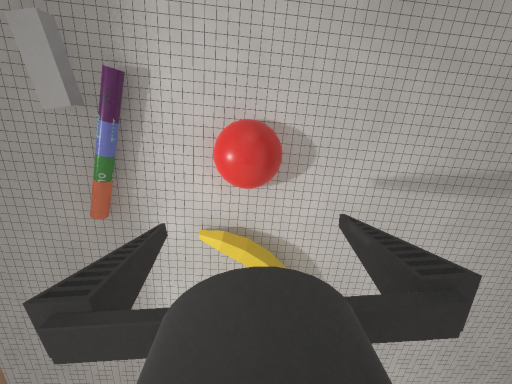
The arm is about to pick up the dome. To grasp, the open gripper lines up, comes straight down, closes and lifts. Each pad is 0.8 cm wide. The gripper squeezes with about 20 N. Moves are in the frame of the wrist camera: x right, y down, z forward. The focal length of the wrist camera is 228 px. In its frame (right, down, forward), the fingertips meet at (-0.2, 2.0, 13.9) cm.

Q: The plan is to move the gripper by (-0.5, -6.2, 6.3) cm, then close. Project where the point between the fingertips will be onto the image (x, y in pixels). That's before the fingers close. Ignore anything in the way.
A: (248, 144)

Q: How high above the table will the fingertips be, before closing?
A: 2.1 cm

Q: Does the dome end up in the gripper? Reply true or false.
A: false

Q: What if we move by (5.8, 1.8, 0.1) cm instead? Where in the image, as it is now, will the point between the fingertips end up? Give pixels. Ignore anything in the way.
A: (348, 254)

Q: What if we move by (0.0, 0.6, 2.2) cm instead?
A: (253, 228)
